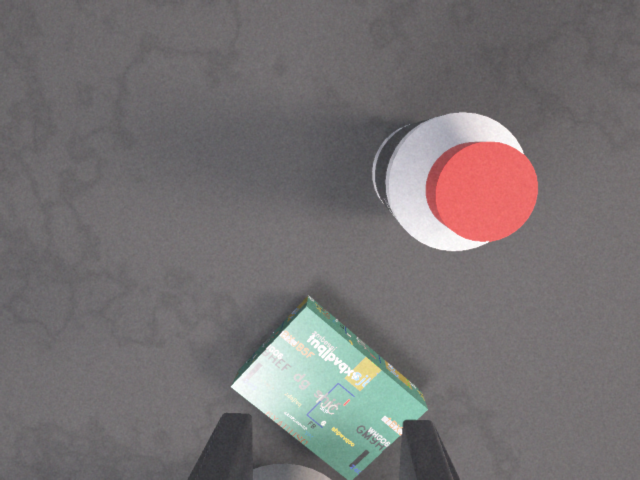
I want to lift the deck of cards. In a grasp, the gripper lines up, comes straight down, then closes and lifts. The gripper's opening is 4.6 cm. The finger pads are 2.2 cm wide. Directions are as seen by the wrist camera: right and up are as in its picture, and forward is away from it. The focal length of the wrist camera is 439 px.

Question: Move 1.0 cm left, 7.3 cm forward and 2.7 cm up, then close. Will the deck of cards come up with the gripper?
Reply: No
